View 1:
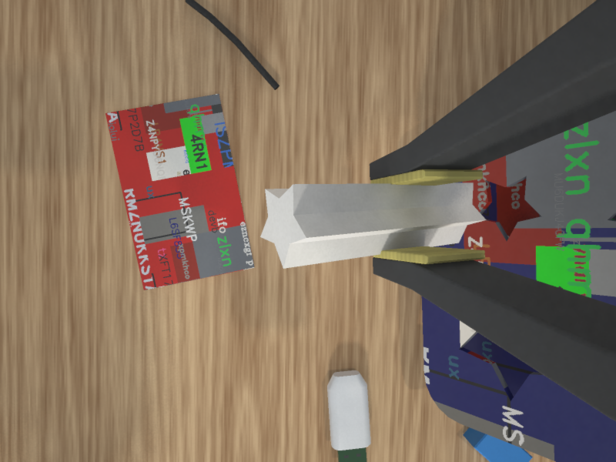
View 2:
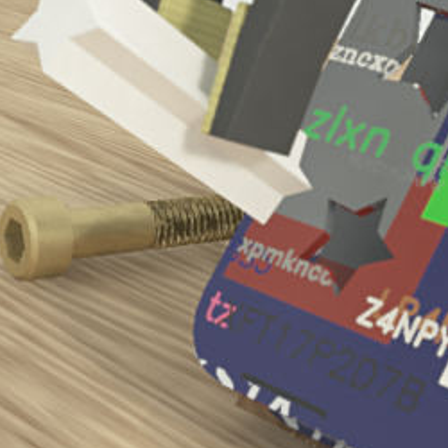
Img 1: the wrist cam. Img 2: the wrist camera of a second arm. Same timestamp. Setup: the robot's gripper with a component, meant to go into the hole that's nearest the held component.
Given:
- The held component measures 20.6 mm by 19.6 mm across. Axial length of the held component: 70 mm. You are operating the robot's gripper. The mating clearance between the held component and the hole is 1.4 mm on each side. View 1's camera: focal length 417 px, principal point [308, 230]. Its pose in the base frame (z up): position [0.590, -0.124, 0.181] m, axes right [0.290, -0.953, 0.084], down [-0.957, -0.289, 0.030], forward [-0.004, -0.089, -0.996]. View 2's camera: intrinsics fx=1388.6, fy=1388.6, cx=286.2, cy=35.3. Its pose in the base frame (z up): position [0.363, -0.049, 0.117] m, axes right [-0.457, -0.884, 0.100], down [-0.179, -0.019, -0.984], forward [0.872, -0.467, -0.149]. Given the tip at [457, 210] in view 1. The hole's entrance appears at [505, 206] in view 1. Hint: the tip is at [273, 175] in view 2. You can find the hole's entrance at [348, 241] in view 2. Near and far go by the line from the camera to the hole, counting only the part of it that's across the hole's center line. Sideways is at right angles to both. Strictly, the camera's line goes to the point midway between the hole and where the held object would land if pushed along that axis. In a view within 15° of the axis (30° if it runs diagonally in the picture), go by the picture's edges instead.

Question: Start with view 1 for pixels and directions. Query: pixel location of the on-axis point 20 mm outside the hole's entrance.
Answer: [478, 207]
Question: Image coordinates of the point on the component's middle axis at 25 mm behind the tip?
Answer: [407, 214]
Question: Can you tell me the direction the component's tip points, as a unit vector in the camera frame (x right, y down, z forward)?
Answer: [0.81, -0.07, 0.58]
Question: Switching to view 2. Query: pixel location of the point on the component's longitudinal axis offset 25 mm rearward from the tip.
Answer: [206, 125]
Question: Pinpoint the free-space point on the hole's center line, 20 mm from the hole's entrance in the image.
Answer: [303, 203]
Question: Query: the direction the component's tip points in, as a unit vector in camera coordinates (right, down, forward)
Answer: [0.52, 0.47, 0.71]
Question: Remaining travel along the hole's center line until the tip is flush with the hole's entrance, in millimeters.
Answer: 33.7 mm
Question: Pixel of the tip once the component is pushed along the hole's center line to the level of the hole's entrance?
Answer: [351, 242]
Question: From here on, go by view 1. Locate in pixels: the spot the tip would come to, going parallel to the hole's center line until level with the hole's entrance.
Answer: [505, 208]
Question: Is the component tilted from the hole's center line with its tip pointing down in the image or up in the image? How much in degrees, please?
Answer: 1° up
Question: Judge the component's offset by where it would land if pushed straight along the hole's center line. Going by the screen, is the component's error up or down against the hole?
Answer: The error is down on the screen.
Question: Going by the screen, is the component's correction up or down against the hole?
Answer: The correction is up on the screen.
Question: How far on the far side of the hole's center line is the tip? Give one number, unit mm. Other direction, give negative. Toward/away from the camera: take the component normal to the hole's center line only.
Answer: 0.0
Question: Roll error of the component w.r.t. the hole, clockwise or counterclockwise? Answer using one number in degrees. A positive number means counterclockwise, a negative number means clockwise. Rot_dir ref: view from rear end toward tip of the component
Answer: 0
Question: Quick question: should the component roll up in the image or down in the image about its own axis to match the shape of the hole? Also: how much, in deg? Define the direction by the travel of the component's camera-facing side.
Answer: 0°
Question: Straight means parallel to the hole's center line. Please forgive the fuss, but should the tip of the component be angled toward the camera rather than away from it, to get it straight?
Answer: No
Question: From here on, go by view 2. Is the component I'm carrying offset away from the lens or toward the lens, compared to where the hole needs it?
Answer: It's offset toward the lens.
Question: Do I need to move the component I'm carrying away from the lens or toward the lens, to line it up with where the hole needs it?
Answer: I need to move it away from the lens.
